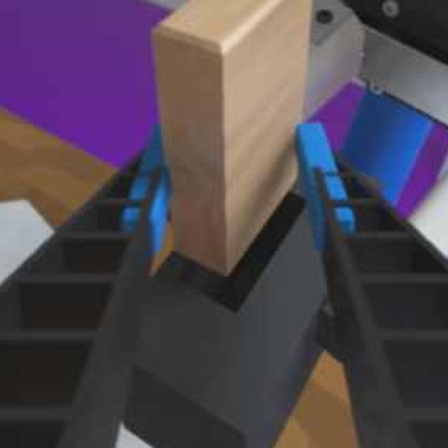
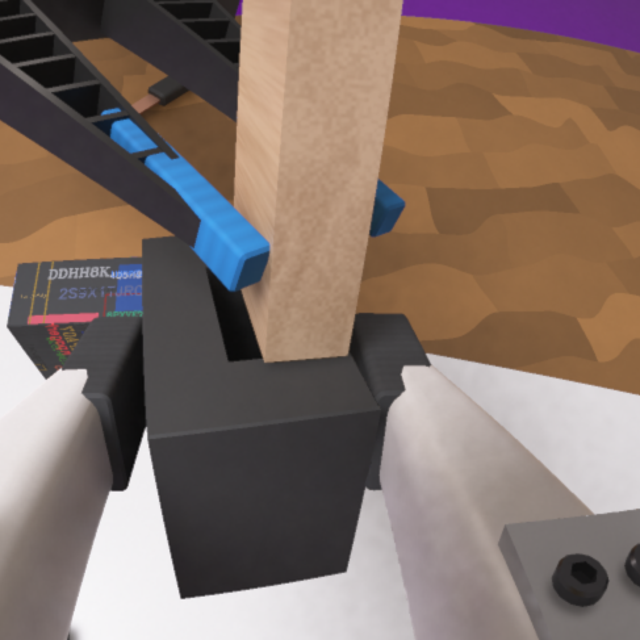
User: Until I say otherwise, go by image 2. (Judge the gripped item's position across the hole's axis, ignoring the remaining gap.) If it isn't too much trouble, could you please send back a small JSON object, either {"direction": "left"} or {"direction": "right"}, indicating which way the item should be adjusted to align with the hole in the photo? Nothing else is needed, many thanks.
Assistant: {"direction": "left"}
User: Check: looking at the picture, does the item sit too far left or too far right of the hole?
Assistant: Too far right
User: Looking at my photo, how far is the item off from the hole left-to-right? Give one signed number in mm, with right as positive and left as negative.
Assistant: +5.0 mm
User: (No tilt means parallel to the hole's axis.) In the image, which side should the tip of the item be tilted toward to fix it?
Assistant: Right
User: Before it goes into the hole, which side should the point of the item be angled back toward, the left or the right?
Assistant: It should be angled back toward the right.
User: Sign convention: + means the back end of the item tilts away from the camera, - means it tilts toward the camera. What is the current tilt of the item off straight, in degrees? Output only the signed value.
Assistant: -2
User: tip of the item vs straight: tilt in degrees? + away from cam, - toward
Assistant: +2°
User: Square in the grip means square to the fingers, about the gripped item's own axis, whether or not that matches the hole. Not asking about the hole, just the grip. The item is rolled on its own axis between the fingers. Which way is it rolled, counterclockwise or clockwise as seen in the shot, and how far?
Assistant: Clockwise, 31°
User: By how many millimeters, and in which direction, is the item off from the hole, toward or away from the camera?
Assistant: 2.7 mm toward the camera
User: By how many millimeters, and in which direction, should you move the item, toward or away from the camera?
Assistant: 2.7 mm away from the camera
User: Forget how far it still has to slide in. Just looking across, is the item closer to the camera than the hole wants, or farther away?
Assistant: closer
